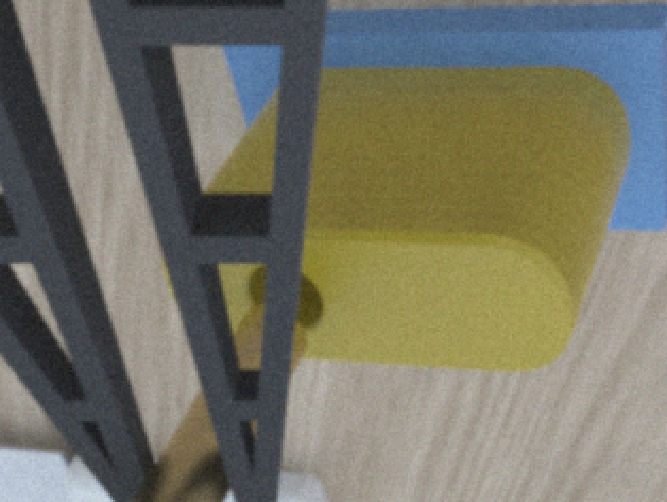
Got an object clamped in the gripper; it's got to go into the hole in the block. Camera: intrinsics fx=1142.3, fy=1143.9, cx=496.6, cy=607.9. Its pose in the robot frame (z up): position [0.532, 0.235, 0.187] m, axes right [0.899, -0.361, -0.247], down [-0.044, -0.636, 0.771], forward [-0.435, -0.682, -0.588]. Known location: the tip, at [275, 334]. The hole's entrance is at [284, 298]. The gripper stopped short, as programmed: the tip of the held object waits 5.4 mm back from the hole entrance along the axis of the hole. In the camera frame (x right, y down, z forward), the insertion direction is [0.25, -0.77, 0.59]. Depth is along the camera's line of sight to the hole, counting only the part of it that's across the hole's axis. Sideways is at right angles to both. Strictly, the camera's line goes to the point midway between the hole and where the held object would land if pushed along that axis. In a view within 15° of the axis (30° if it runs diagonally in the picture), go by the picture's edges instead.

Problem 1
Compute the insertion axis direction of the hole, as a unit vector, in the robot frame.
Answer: [0.00, 0.00, -1.00]
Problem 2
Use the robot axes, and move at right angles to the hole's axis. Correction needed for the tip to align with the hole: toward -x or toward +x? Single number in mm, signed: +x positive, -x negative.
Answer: +0.8
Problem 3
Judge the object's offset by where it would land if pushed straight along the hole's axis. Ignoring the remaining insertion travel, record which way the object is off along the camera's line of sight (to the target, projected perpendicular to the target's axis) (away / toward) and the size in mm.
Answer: Away, 2.0 mm
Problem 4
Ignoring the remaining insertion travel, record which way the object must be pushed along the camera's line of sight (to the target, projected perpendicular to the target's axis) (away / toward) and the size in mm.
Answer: Toward, 2.0 mm
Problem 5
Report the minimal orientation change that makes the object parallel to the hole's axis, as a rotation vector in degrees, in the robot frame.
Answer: [0, 0, 0]
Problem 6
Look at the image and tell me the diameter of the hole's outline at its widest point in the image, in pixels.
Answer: 82
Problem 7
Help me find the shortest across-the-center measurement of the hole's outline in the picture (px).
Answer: 56
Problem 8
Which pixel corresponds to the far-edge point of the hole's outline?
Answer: [270, 322]
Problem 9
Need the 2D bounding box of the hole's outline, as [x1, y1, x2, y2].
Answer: [247, 265, 321, 330]
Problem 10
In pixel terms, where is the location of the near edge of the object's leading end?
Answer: [287, 313]
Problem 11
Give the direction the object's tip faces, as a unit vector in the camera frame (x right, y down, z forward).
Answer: [0.25, -0.77, 0.59]
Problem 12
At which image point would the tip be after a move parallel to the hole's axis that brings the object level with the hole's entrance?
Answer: [287, 312]
